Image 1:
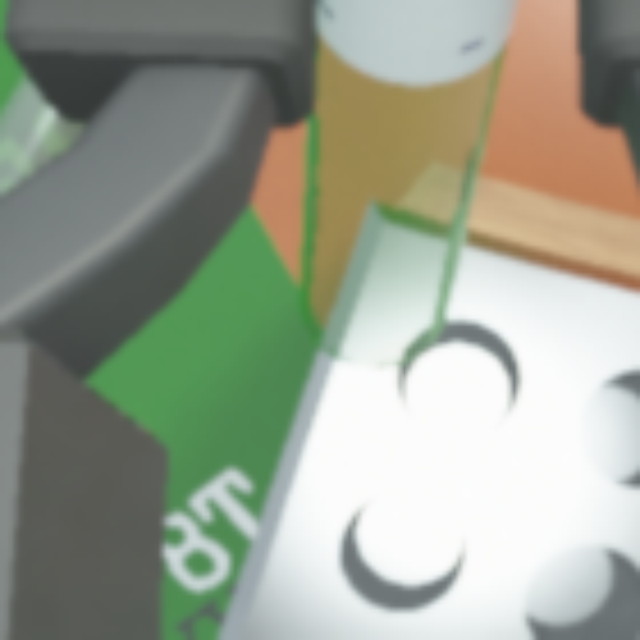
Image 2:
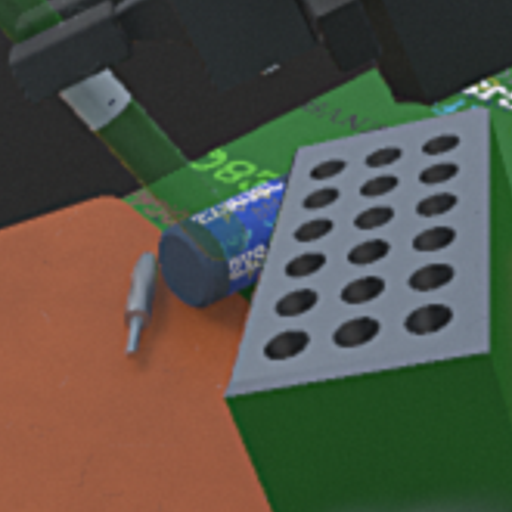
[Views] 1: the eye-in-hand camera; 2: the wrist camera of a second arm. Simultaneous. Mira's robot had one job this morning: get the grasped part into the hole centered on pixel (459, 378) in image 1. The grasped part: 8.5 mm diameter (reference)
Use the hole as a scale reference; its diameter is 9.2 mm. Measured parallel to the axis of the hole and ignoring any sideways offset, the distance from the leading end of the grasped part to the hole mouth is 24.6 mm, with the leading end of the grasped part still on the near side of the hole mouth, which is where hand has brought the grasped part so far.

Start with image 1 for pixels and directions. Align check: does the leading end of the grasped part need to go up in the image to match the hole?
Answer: no
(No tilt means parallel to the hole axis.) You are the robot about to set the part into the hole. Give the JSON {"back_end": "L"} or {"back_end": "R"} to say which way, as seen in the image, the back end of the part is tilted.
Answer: {"back_end": "R"}
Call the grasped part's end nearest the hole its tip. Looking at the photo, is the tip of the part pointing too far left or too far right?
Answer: It's pointing too far left.
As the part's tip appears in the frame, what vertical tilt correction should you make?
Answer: Tip tilted up
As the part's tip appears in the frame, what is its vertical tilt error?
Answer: Tip tilted down
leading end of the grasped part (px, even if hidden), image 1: (370, 326)
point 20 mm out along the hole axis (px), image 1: (461, 363)
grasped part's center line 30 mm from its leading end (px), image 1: (407, 49)
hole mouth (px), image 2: (286, 344)
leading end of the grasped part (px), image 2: (237, 253)
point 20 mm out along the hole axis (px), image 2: (252, 256)
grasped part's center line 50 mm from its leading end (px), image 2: (47, 41)
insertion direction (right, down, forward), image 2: [0.32, 0.87, 0.37]
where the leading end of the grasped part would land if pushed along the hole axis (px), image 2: (280, 363)
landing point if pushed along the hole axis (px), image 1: (385, 352)
